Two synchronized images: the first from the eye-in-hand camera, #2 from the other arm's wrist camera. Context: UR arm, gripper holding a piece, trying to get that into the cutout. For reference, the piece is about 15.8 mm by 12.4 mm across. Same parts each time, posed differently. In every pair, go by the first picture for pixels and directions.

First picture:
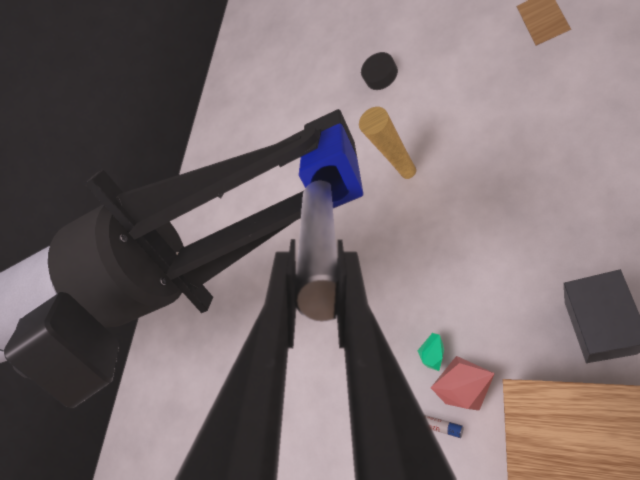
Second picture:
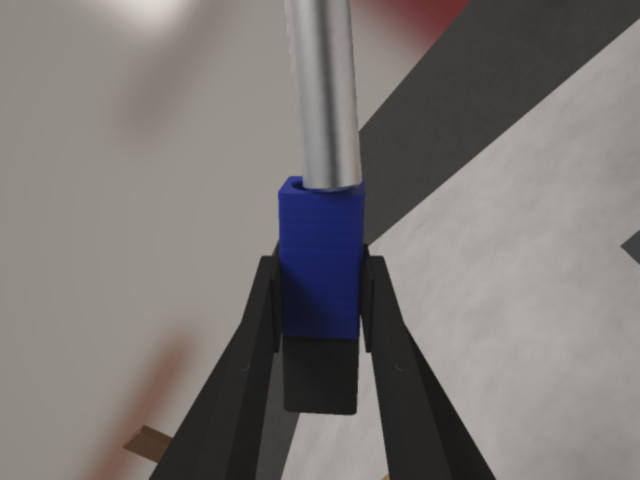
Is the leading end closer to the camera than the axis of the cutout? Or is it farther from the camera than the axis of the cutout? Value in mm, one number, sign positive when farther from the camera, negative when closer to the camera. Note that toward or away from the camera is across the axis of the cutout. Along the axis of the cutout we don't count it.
5.5

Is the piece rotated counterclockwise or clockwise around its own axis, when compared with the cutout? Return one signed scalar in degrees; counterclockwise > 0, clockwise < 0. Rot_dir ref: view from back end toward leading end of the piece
-28

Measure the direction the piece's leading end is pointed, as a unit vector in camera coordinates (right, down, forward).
[-0.01, -0.42, 0.91]

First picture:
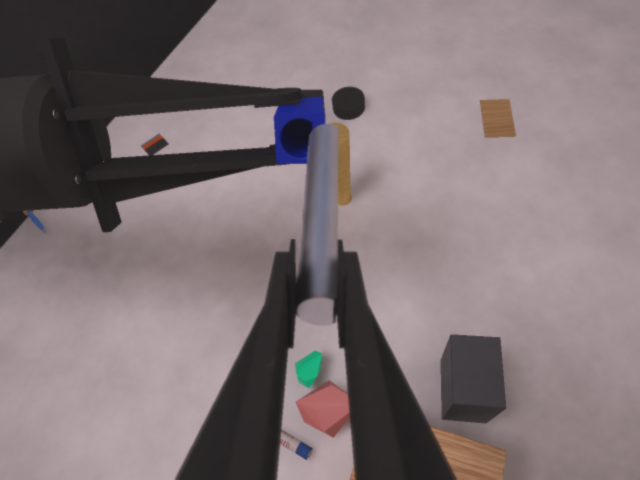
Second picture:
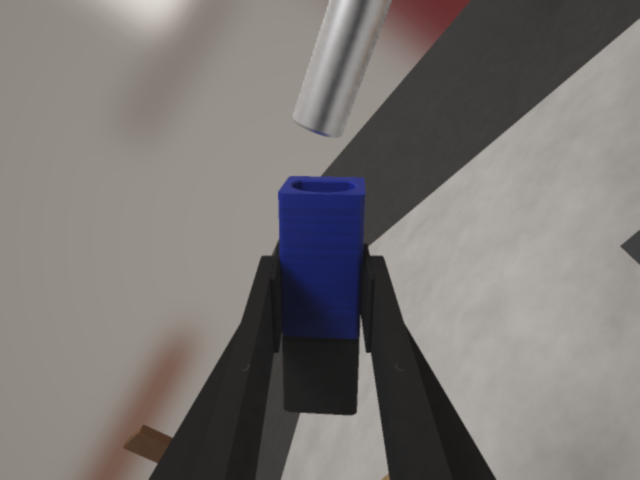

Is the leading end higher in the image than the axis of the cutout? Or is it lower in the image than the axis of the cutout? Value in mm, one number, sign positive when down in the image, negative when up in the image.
-3.5

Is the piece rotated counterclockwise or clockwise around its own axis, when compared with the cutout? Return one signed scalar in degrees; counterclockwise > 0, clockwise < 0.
-1

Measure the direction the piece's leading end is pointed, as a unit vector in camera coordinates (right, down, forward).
[0.03, -0.72, 0.70]

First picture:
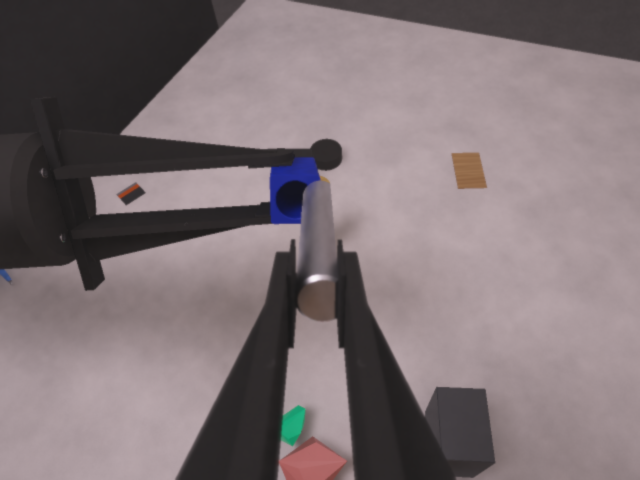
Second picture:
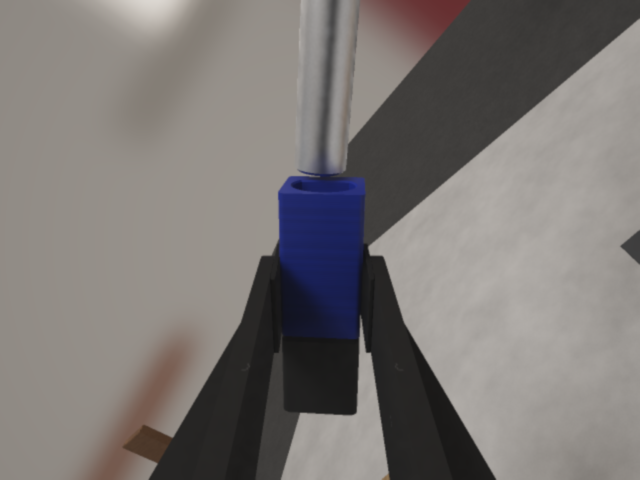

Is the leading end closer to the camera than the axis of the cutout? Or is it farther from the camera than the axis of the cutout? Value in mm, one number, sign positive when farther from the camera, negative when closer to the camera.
-0.4

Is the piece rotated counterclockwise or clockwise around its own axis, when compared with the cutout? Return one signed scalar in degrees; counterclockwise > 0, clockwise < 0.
0

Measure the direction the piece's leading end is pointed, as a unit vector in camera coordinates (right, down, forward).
[-0.01, -0.42, 0.91]

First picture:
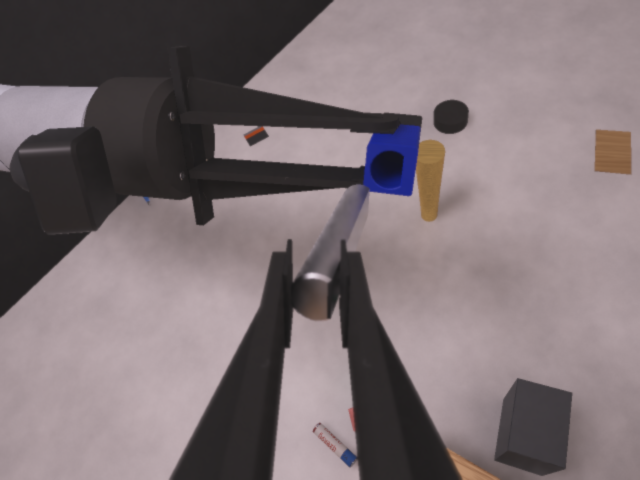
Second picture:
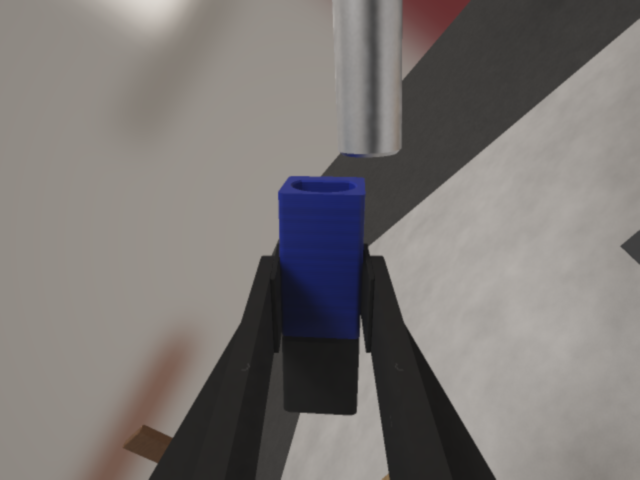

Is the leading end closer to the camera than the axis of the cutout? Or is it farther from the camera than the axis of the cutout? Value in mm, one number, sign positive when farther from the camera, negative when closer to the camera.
14.4

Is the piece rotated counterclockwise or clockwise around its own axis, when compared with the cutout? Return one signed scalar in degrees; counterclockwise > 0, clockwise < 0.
2

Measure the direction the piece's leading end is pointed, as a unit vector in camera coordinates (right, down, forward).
[0.21, -0.39, 0.89]

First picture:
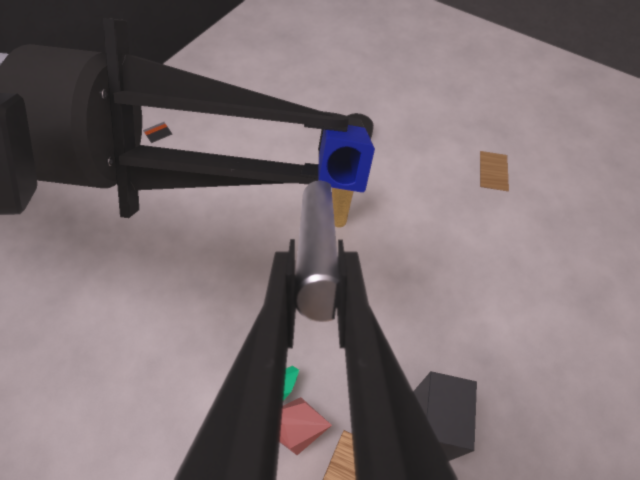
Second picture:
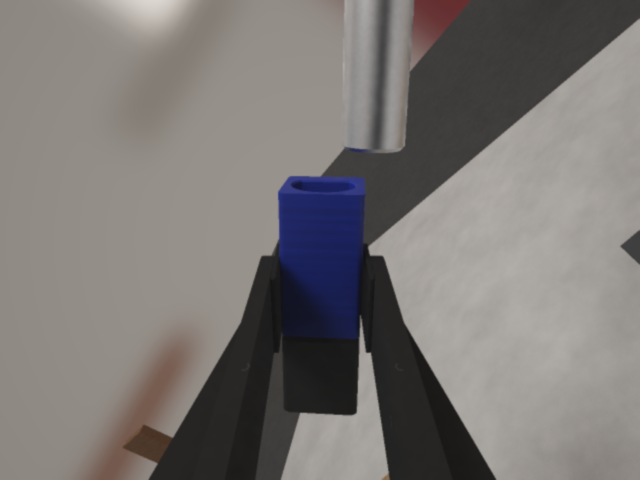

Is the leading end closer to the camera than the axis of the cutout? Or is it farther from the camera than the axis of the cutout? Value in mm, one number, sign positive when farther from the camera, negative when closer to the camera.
9.5

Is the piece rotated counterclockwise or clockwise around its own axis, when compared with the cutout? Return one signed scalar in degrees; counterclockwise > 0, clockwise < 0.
4

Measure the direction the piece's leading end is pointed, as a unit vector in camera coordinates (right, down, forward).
[-0.01, -0.42, 0.91]

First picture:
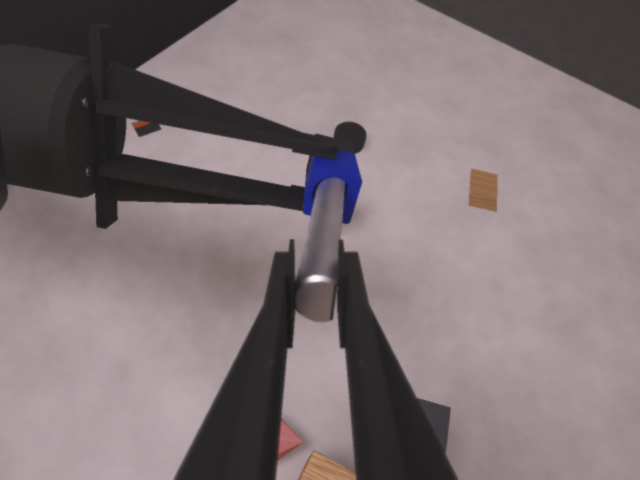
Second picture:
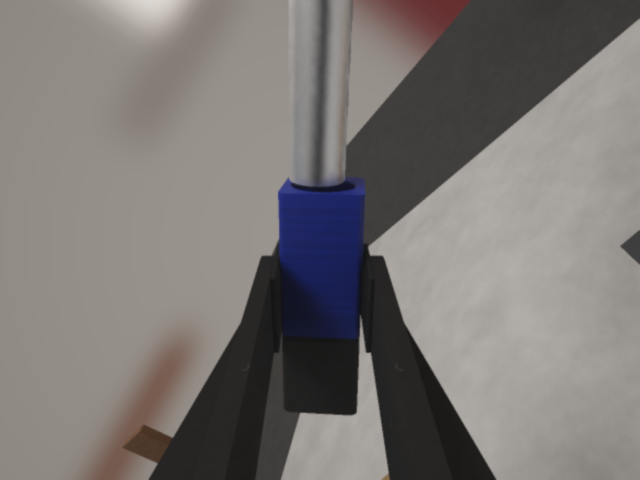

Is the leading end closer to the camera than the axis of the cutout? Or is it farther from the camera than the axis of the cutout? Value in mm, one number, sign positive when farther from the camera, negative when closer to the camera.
-1.9

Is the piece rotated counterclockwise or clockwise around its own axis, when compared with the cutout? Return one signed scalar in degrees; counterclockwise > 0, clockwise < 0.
9

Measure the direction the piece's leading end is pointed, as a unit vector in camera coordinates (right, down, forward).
[0.07, -0.44, 0.90]
